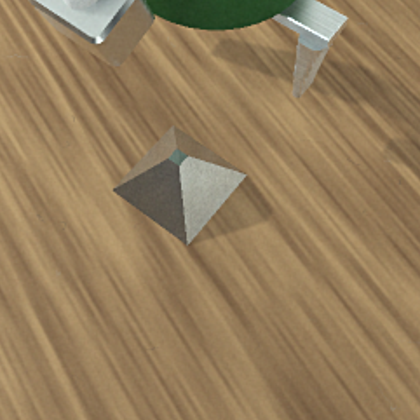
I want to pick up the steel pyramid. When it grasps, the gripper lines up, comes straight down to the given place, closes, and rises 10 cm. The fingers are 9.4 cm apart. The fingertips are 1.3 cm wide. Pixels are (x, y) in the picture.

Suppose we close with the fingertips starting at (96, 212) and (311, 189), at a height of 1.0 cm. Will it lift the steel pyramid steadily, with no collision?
No
